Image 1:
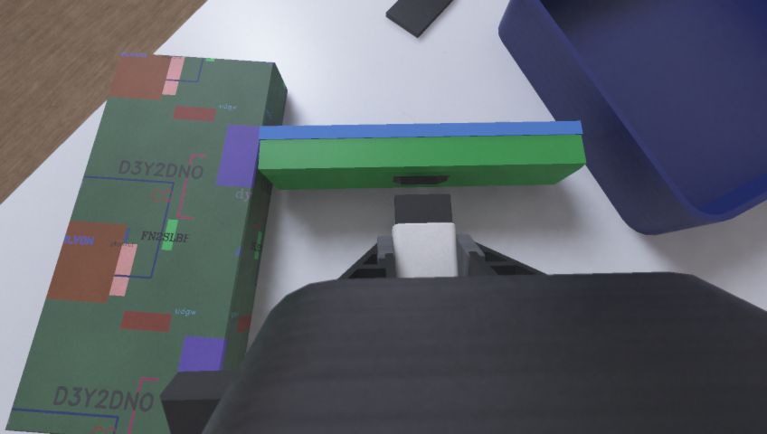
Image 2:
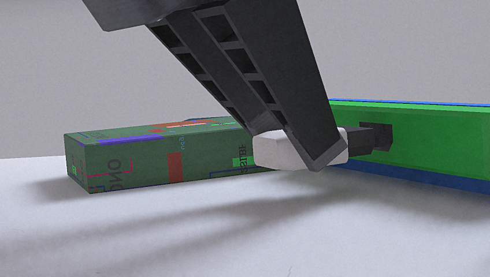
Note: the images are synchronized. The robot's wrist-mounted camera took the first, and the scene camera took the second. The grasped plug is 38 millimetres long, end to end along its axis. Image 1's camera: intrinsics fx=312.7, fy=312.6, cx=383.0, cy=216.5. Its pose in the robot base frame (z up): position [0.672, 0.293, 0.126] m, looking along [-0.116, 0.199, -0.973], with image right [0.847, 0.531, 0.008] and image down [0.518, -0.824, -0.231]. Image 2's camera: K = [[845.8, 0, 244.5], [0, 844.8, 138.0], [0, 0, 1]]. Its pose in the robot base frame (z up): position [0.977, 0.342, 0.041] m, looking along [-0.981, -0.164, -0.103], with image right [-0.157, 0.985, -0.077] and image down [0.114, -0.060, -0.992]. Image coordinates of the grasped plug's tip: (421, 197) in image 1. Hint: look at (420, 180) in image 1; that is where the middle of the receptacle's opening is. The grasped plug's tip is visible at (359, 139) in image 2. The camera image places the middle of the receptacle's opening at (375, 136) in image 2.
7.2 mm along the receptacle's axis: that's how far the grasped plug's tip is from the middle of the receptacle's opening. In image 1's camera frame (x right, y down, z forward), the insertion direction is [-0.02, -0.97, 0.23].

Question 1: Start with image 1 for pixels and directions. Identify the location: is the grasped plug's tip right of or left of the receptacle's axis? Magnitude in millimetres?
0 mm
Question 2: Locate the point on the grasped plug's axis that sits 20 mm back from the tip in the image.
(423, 247)
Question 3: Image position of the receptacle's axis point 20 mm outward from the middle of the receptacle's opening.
(422, 228)
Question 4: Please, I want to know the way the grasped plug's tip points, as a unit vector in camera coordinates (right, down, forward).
[-0.02, -0.97, 0.23]
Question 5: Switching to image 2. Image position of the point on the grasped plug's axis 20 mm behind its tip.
(311, 146)
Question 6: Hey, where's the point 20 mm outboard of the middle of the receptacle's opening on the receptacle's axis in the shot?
(328, 142)
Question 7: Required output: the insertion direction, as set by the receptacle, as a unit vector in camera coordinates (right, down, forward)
[0.91, -0.11, 0.40]
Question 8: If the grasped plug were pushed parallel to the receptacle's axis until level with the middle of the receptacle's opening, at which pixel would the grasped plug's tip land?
(375, 137)
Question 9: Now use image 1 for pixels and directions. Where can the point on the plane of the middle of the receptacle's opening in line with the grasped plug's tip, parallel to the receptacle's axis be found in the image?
(420, 180)
